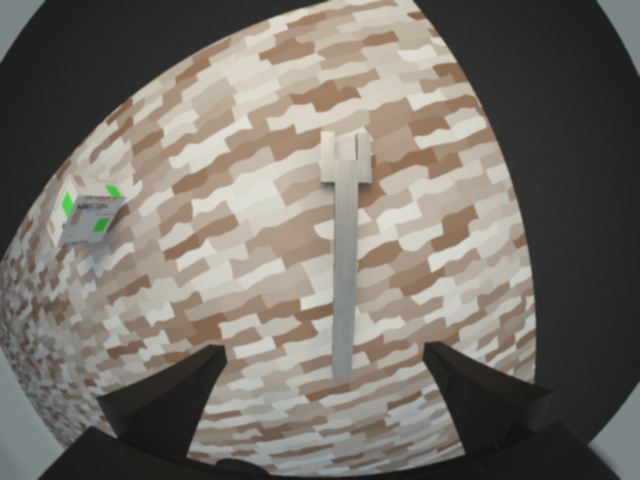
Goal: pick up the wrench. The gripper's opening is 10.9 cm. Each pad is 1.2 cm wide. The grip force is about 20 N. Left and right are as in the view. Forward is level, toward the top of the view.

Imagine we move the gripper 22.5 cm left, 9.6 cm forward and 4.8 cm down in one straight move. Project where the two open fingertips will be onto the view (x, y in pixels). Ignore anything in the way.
(60, 204) and (120, 192)

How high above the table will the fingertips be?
4.8 cm

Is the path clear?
No
